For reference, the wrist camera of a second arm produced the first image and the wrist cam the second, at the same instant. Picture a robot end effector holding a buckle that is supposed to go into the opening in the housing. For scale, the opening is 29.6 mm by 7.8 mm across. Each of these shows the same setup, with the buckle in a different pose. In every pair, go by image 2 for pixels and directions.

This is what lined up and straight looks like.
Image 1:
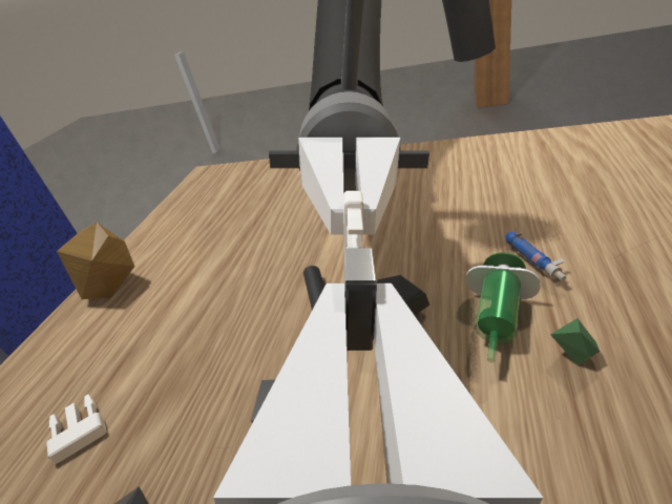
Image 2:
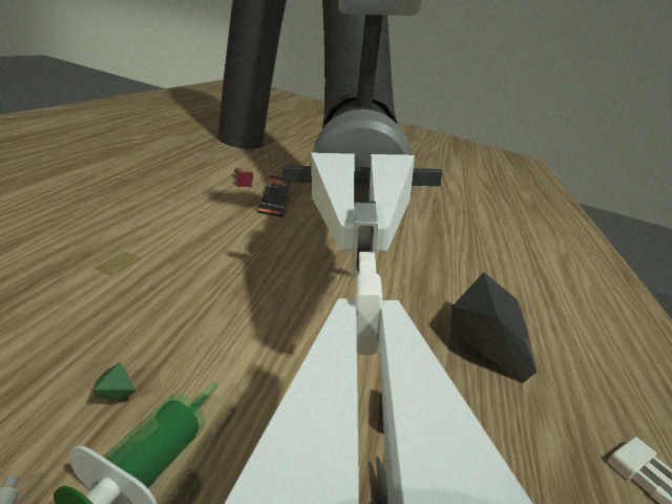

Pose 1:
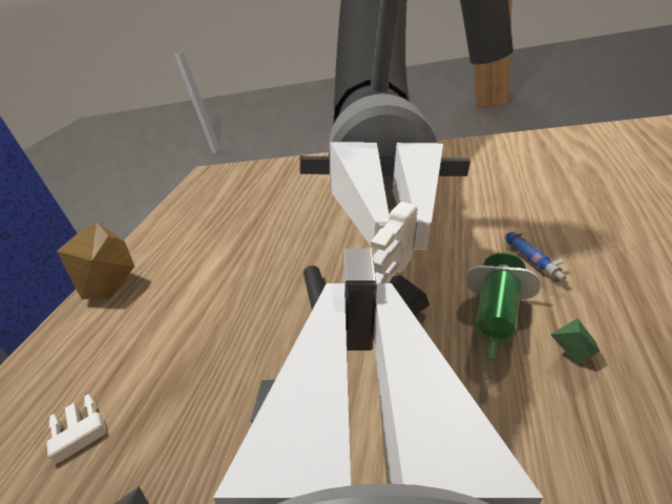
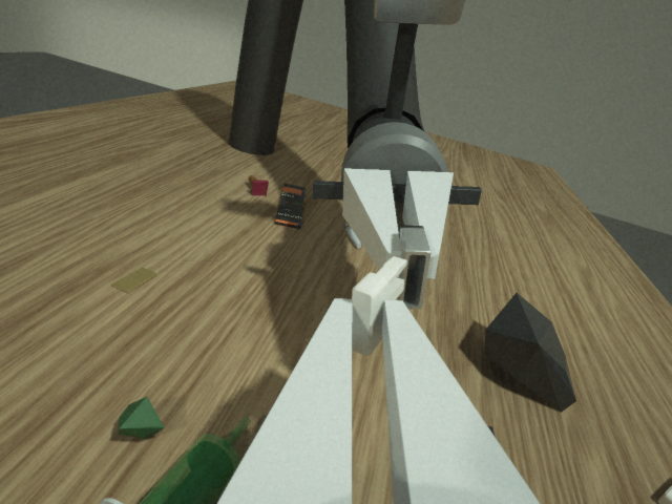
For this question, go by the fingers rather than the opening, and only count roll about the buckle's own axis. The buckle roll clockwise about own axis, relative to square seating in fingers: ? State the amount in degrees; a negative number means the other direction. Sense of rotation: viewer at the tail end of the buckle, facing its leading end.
0

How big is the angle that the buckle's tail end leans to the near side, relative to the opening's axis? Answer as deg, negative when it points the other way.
+9
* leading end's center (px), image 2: [397, 282]
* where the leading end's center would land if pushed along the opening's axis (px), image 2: [396, 275]
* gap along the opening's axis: 0.5 cm

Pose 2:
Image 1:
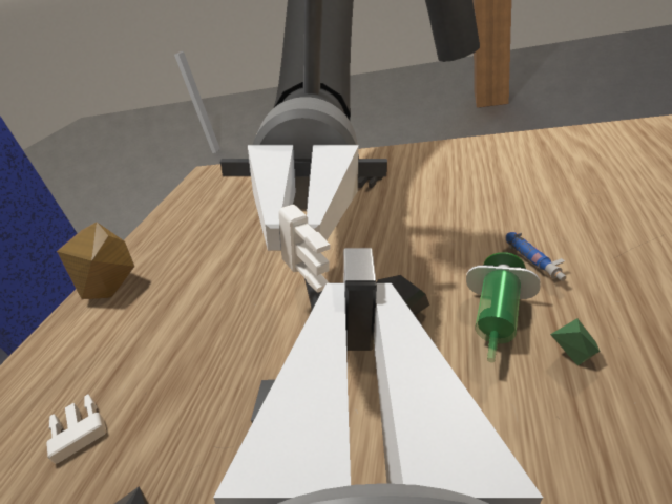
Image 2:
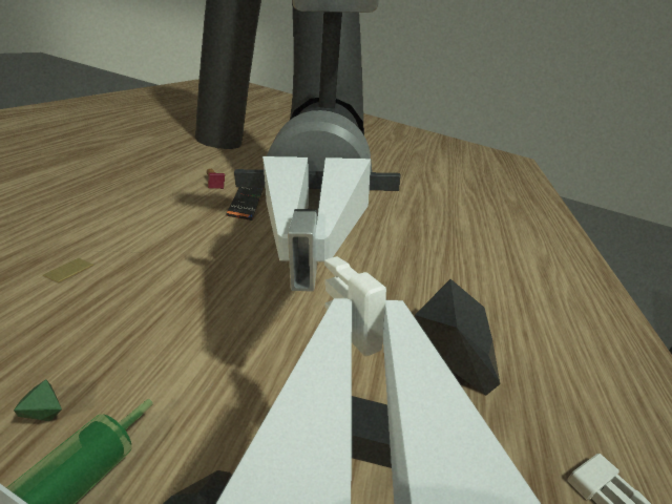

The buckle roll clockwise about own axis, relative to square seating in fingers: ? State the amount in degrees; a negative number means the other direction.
-1

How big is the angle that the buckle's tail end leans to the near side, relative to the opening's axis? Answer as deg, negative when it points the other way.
+8
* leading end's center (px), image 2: [331, 282]
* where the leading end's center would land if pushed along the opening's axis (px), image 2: [332, 268]
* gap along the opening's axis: 1.2 cm

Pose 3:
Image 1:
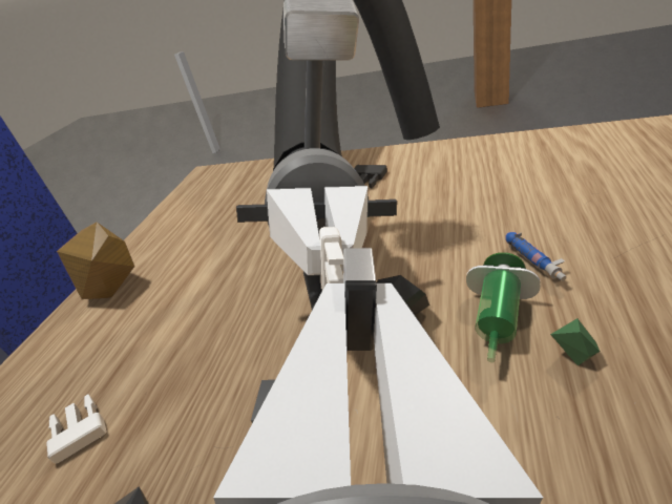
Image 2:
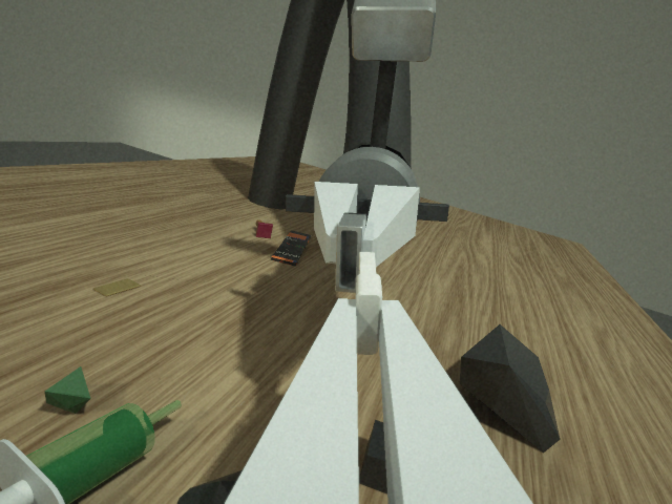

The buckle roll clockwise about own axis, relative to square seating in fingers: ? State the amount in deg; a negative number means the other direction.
0

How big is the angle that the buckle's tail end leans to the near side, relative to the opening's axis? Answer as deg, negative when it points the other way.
-10
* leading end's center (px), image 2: [365, 275]
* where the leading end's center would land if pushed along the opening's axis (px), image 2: [366, 272]
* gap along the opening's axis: 0.4 cm

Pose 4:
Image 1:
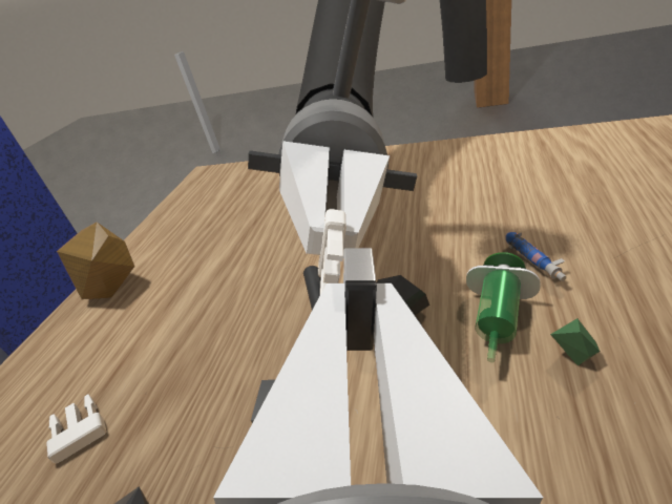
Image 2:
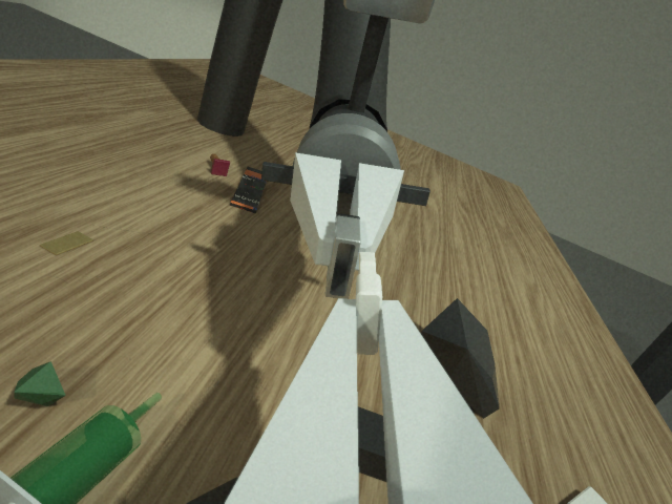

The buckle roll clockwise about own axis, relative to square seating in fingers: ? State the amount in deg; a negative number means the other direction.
0

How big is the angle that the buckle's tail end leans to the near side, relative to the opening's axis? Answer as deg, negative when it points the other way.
0
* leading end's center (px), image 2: [365, 275]
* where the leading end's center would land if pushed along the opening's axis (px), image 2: [365, 274]
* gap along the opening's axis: 0.1 cm

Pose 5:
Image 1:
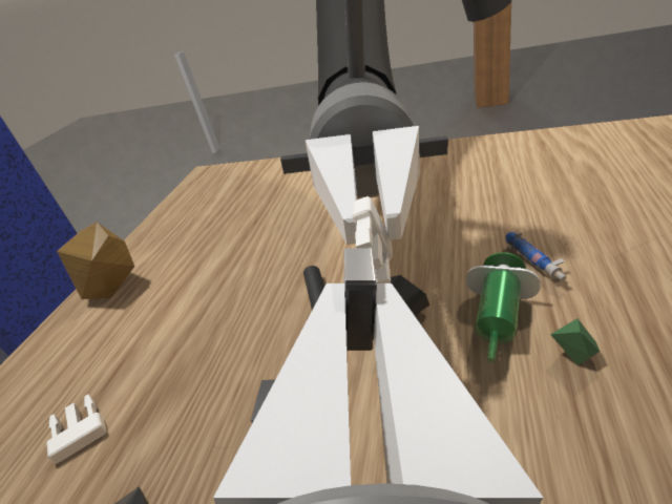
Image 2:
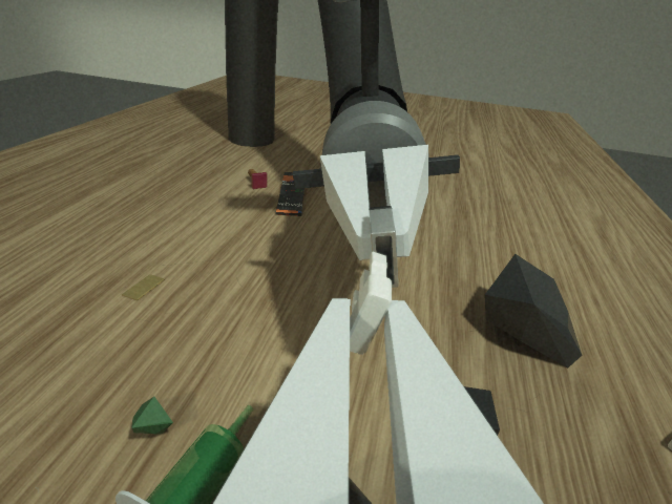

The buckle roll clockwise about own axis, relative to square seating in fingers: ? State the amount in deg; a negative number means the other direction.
+17

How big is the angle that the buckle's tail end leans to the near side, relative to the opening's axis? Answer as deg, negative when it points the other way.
+3
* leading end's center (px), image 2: [369, 275]
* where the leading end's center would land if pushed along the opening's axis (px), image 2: [368, 262]
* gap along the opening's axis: 1.1 cm
